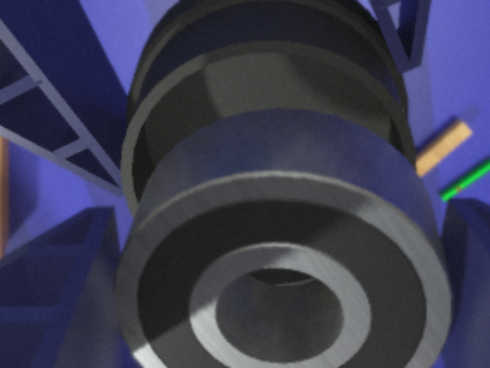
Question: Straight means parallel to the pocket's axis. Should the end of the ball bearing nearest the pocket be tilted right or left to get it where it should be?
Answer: left

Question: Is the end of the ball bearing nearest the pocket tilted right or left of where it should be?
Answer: right

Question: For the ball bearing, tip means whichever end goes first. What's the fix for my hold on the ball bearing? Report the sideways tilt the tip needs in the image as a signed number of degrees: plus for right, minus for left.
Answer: -4°

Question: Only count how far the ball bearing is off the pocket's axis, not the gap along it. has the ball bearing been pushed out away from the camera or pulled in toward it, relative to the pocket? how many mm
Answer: pushed out away from the camera, 2 mm

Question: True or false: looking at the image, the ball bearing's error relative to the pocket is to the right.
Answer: True

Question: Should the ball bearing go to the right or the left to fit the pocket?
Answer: It should go to the left.
